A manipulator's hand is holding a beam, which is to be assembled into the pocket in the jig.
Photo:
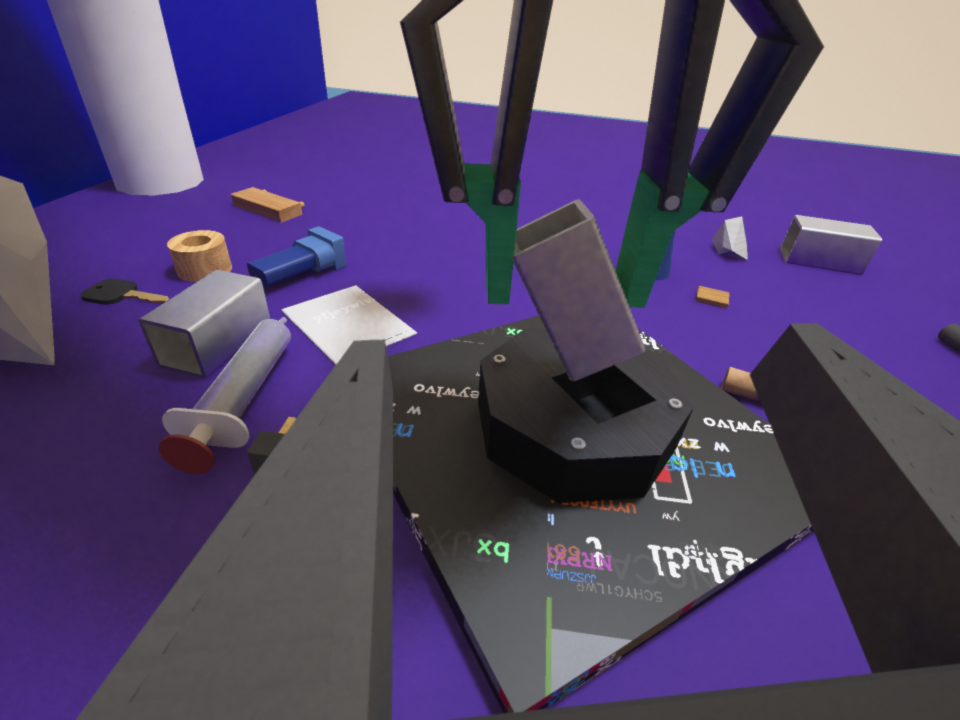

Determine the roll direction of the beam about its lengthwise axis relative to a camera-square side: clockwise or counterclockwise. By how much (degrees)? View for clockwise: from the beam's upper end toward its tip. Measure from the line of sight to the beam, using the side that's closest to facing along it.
counterclockwise, 0.6°
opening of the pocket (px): (602, 388)
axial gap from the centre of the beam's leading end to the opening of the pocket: 17.3 mm
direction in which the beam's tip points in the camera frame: [0.45, 0.78, 0.44]
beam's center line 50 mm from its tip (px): (551, 237)

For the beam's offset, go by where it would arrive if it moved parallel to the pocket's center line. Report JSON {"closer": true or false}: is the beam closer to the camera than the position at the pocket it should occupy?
{"closer": false}
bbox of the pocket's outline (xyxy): [550, 358, 657, 423]

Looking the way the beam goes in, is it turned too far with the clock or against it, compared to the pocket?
With it

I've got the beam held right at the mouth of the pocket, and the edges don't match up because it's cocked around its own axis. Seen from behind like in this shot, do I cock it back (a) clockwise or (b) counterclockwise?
b
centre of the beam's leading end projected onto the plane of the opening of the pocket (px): (591, 381)

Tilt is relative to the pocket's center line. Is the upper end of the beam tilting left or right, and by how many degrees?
Left, 30.5 degrees

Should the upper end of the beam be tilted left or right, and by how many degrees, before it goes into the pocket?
Right, 30.5 degrees
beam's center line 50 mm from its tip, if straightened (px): (628, 229)
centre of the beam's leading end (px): (599, 348)
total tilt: 30.6°
